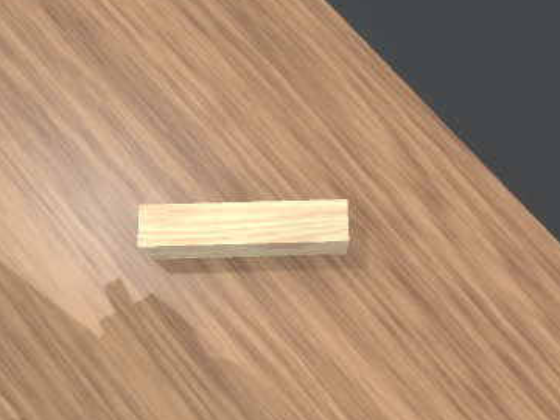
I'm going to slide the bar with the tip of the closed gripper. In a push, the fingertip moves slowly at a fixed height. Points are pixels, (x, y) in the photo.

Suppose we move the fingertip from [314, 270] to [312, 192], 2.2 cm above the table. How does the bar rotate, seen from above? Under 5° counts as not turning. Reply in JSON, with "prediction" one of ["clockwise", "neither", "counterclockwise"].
{"prediction": "counterclockwise"}
